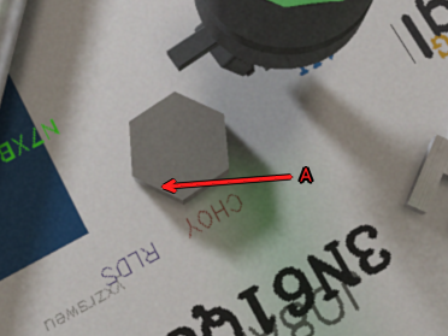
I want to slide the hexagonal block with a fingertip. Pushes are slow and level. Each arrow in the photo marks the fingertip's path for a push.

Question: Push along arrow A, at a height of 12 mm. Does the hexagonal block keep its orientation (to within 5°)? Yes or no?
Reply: No
